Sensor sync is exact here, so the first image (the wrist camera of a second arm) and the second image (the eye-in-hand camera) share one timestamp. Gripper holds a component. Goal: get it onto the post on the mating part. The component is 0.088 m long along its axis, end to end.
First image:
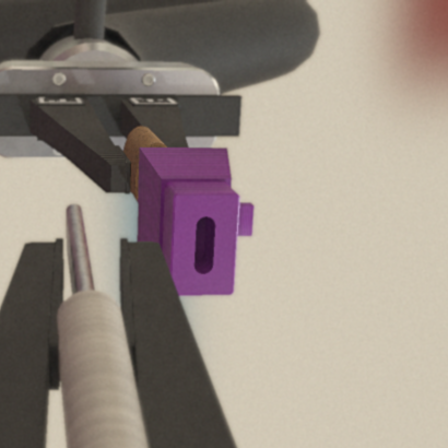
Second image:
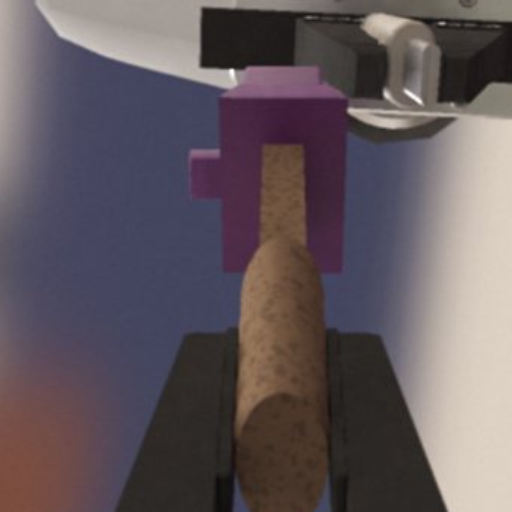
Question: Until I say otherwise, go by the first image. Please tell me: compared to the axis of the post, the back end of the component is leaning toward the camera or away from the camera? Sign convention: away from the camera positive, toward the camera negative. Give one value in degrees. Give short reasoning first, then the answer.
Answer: Leading end at (204, 245)
50 mm back along its center line: (160, 187)
If it were straight, that would be at (161, 128)
The difference has a component of 53.2 px away from the camera
At about 3.91 px/mm, that's 53.2 / 3.91 = 13.6 mm
Its back end leans asin(13.6 / 50) = 16° that way, so its leading end points toward the camera
Final answer: 16

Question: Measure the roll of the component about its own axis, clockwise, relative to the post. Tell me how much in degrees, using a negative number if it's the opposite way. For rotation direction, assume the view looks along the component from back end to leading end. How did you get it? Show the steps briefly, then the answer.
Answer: Across its leading end, its midline runs from (171, 245) to (237, 245)
Matched to the post, that would run from (171, 247) to (237, 244)
So it's rolled about 2° counterclockwise
Final answer: -2

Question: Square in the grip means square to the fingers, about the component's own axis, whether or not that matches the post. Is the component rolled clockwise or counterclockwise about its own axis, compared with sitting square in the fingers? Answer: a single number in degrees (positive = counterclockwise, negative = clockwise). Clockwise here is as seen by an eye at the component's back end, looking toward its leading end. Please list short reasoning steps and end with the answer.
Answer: Across its leading end, its midline runs from (171, 245) to (237, 245)
Square in the fingers, that would run from (171, 245) to (237, 245)
So it's rolled about 0°
Final answer: 0

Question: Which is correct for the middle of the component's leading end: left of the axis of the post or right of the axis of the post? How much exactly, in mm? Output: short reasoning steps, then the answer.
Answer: Leading end at (204, 245), post at (74, 229)
Gap along the axis ≈ 6.0 mm
Pushed straight on, it lands at (211, 263)
Its miss has a component of 124.3 px right
Scale that way ≈ 5.94 px/mm
Offset = 124.3 / 5.94 = 20.9 mm
Final answer: Right, 20.9 mm

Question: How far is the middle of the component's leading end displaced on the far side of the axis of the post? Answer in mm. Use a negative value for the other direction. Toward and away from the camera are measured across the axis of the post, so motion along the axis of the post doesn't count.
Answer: 13.6

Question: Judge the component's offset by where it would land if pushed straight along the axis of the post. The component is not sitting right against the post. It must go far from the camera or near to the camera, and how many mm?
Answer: Near to the camera, by 13.6 mm.
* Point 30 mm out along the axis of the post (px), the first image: (62, 150)
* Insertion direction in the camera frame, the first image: [0.09, 0.55, -0.83]
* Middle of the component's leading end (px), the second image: (283, 123)
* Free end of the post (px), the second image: (430, 75)
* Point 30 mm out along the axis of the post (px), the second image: (457, 90)
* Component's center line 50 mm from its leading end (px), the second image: (282, 277)
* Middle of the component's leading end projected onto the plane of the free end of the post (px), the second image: (282, 120)
